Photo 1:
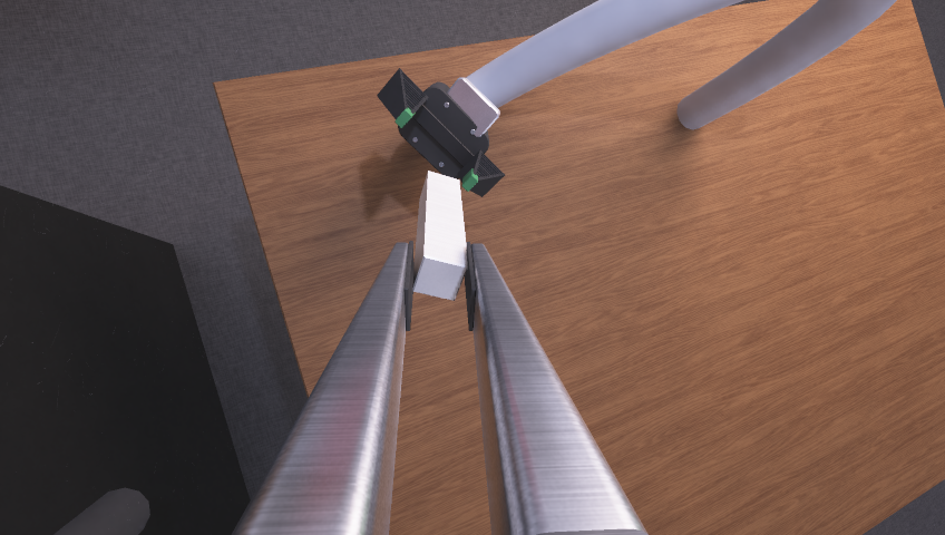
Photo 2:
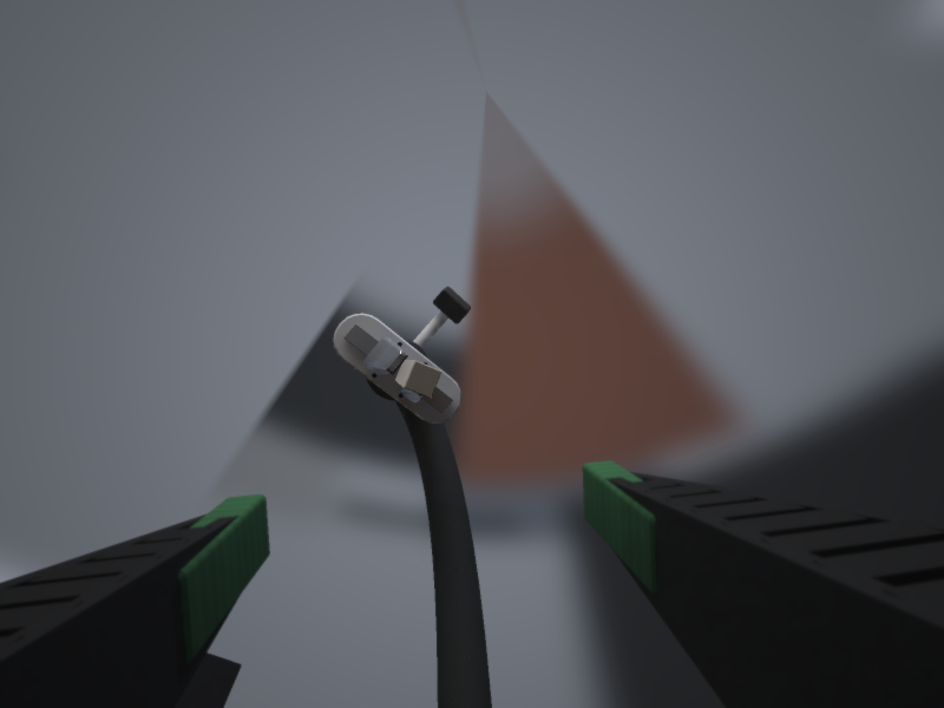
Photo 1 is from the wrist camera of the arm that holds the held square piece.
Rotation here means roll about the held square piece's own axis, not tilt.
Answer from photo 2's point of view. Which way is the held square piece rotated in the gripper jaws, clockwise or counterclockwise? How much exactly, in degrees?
counterclockwise, 16 degrees

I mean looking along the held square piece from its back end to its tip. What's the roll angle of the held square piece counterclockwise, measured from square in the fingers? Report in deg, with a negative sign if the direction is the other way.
-16

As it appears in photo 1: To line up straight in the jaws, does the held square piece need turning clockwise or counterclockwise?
counterclockwise

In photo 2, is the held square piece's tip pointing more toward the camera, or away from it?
toward

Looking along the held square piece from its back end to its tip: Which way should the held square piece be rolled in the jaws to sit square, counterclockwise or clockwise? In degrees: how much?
counterclockwise, 16 degrees
